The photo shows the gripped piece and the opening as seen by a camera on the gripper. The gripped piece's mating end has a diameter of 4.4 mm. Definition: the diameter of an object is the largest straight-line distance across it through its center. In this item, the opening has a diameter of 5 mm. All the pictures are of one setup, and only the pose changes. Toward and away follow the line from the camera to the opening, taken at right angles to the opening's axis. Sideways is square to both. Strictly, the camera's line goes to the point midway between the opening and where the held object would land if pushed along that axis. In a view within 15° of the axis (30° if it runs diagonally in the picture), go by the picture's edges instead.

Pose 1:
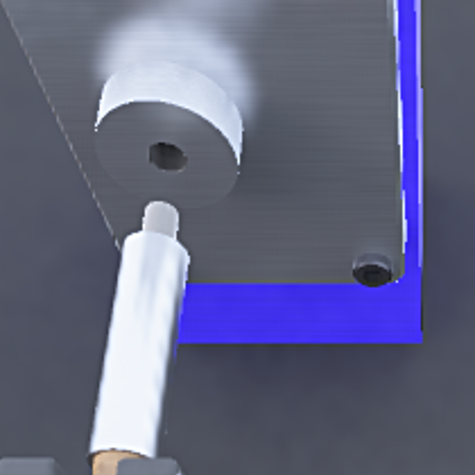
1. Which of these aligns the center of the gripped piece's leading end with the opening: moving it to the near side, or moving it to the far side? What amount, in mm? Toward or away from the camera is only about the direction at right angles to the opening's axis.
near side, 1 mm

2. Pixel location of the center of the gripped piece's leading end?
(162, 212)

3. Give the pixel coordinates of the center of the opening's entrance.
(167, 158)

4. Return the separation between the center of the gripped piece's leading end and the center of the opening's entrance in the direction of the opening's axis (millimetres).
8 mm

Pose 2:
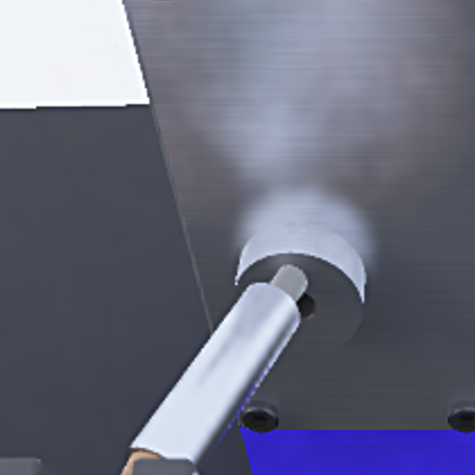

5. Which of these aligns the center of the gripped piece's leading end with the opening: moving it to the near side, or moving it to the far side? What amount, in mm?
far side, 6 mm

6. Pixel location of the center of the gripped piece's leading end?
(293, 277)

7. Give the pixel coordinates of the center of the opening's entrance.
(298, 306)

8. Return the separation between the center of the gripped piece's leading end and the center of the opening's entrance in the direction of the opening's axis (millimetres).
1 mm

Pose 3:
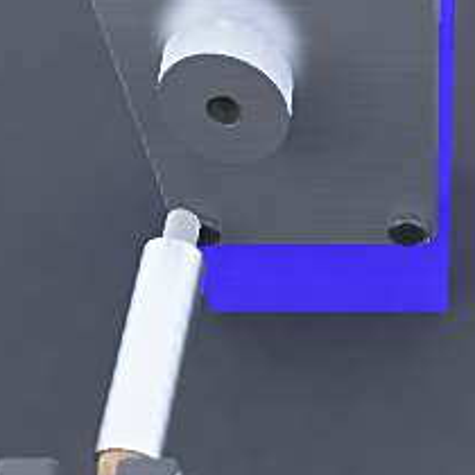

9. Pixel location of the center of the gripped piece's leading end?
(184, 220)

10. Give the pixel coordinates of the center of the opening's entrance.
(223, 111)

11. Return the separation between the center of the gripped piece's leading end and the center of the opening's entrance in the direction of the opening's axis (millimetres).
21 mm

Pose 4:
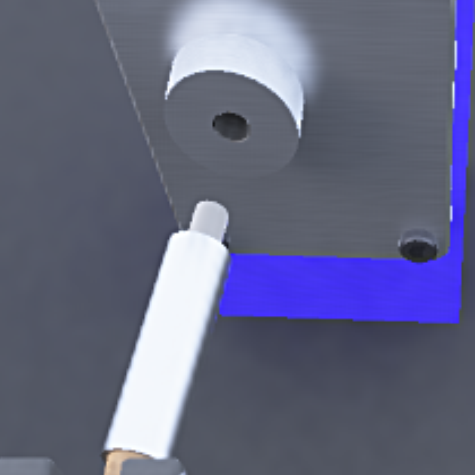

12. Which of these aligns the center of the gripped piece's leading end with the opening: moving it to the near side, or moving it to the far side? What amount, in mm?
far side, 2 mm

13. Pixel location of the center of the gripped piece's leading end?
(212, 212)

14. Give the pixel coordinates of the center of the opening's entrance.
(232, 127)

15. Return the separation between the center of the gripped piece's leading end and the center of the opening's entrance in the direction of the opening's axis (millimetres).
17 mm

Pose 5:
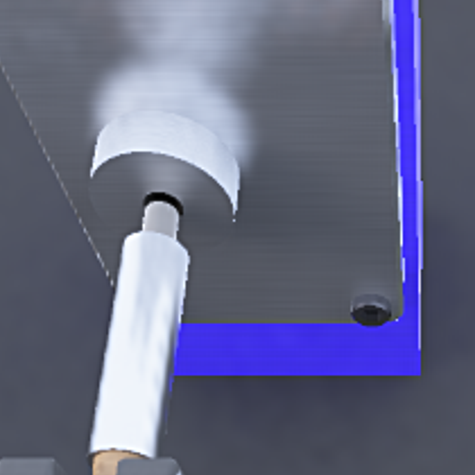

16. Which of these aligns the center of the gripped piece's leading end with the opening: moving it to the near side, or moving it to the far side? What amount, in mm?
0 mm

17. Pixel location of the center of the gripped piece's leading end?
(162, 212)

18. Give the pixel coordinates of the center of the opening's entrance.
(163, 206)

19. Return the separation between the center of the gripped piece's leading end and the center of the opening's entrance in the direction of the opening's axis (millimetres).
1 mm
